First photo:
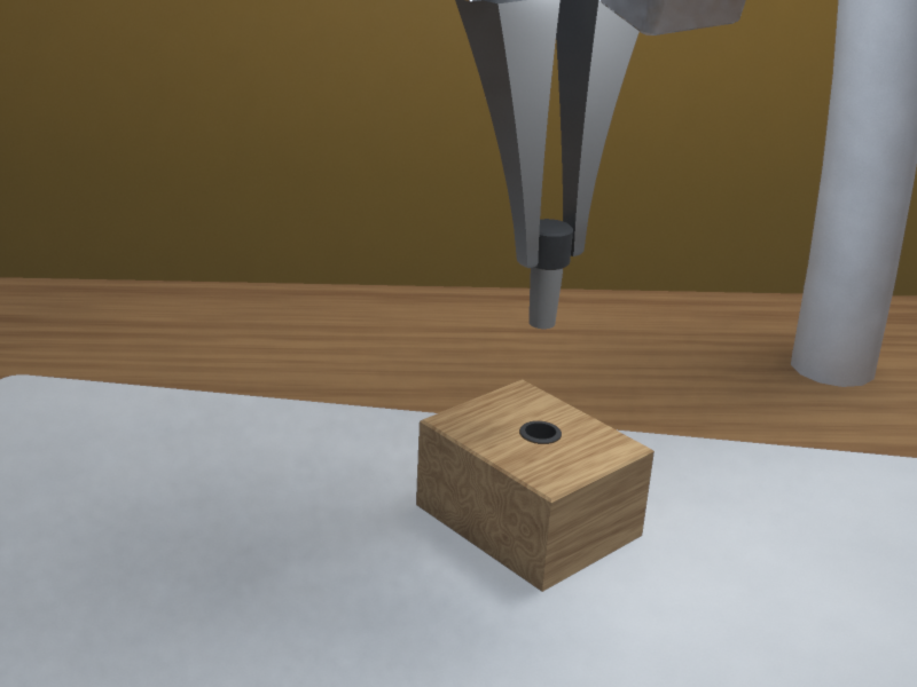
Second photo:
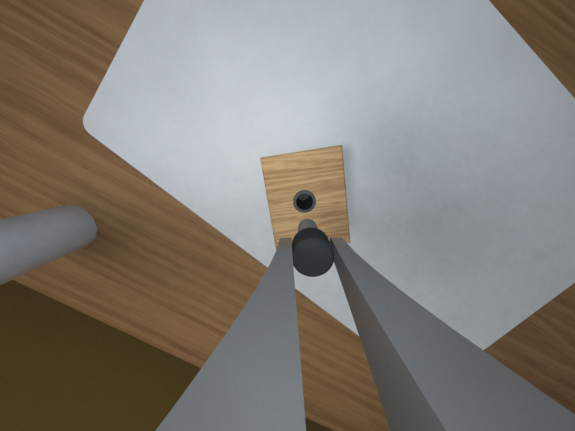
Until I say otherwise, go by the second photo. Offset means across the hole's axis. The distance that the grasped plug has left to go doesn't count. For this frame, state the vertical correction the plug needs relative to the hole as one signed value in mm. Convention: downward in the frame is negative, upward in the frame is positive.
+6.6 mm

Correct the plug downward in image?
No

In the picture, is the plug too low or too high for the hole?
It's too low in the picture.
